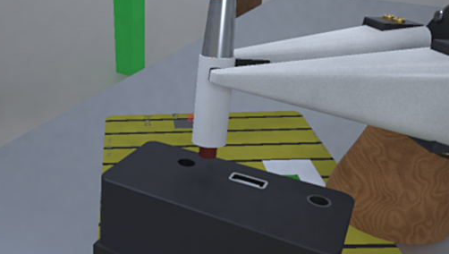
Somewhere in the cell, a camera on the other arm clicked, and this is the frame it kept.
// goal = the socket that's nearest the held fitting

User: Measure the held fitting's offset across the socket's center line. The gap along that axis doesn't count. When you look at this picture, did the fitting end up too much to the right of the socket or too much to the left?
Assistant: right
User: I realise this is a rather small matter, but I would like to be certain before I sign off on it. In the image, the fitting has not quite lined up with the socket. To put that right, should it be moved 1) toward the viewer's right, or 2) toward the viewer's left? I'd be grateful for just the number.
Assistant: 2
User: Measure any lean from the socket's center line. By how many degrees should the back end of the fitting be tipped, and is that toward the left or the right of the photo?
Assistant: 2°, toward the right.
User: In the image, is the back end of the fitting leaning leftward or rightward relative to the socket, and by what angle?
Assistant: Leftward, 2°
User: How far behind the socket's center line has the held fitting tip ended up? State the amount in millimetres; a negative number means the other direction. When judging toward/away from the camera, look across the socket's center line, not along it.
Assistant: -2.5
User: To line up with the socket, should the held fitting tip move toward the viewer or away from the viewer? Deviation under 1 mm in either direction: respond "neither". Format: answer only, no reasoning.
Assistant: away
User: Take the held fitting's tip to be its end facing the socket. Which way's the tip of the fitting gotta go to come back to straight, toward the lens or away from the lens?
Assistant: Away
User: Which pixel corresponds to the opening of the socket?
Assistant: (186, 162)
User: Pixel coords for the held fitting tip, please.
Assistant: (207, 156)
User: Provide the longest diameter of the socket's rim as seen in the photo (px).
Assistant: 18 px
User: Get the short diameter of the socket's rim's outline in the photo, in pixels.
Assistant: 8 px
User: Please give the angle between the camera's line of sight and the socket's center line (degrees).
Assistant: 64°
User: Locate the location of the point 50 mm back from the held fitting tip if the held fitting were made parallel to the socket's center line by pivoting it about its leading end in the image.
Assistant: (223, 36)
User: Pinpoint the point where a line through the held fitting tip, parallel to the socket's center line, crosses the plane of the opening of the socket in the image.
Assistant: (205, 167)
